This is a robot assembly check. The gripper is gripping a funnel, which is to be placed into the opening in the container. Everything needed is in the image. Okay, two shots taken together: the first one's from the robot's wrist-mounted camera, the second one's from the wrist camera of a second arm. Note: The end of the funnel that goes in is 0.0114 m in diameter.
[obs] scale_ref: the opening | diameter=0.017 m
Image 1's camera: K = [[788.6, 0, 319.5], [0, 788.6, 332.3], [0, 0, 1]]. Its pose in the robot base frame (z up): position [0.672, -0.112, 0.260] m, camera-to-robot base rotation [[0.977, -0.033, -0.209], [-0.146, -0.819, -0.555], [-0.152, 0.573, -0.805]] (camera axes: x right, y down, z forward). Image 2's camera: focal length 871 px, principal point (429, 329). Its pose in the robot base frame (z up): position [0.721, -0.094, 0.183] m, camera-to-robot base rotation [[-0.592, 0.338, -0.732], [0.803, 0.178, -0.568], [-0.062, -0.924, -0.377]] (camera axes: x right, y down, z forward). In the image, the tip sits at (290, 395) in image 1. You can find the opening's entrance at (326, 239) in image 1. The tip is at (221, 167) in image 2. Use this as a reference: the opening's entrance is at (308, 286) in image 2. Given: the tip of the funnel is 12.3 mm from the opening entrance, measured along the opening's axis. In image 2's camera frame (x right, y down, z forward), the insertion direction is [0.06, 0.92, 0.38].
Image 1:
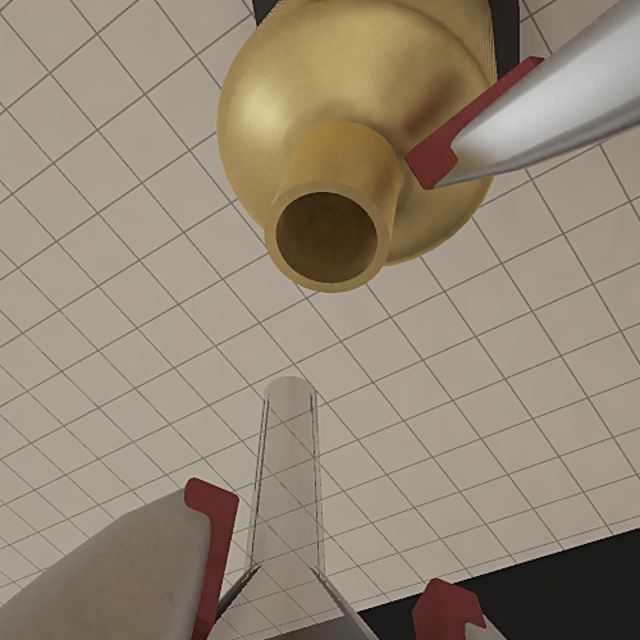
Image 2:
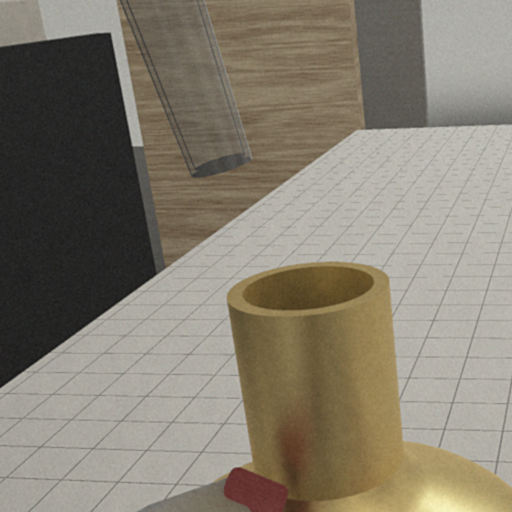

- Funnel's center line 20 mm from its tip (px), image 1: (287, 490)
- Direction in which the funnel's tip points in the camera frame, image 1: [-0.01, -0.66, 0.75]
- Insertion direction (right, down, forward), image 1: [0.15, -0.57, 0.81]
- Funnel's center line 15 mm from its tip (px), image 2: (185, 63)
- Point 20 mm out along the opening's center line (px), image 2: (289, 130)
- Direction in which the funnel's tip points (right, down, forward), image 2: [0.24, 0.88, 0.40]
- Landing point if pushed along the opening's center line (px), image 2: (234, 248)
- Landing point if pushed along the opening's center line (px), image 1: (302, 352)
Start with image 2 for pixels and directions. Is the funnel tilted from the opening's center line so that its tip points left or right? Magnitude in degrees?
11 degrees right
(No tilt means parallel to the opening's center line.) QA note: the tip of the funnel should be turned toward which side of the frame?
Left
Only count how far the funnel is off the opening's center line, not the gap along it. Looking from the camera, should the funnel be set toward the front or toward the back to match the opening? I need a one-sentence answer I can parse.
It should be set toward the front.
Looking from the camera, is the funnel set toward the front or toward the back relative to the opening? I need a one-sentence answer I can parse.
It is set toward the back.
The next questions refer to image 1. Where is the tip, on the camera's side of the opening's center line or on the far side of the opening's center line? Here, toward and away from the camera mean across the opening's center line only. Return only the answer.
Far side
